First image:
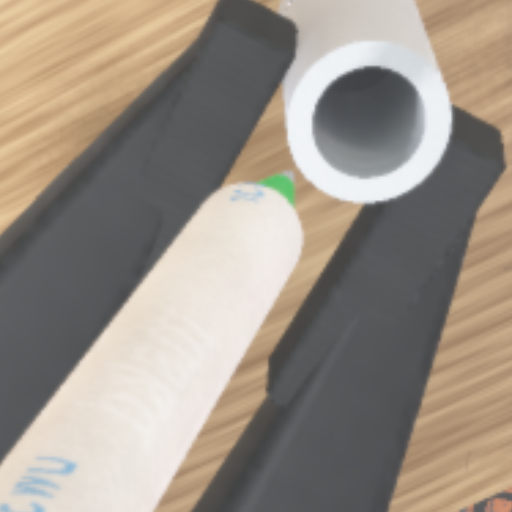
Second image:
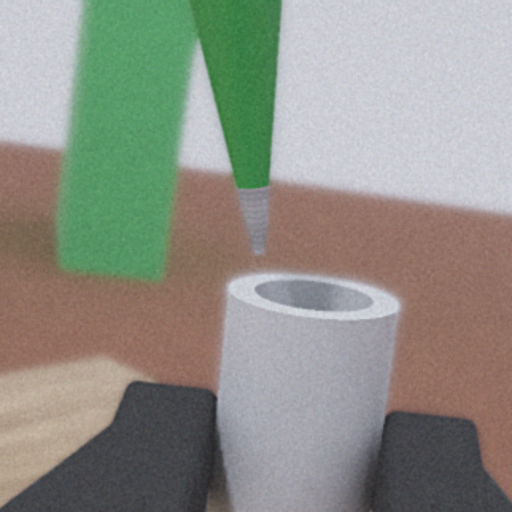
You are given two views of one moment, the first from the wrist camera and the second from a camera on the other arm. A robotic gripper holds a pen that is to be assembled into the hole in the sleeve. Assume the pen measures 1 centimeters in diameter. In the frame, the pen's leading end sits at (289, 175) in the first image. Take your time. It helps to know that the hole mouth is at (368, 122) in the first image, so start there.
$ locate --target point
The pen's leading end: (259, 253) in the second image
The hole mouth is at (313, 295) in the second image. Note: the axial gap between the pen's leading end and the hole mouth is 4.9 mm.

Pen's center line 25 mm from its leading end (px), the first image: (244, 241)
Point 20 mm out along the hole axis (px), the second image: (339, 73)
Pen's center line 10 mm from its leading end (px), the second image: (248, 137)
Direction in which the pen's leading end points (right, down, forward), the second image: [0.08, 0.92, 0.38]
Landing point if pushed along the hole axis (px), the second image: (253, 307)
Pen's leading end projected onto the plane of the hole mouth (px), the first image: (287, 161)
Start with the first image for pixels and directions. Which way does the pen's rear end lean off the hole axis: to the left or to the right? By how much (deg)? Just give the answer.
10° left
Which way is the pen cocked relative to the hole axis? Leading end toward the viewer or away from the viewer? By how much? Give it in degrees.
4° away
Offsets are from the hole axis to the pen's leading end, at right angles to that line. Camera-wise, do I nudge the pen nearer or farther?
nearer
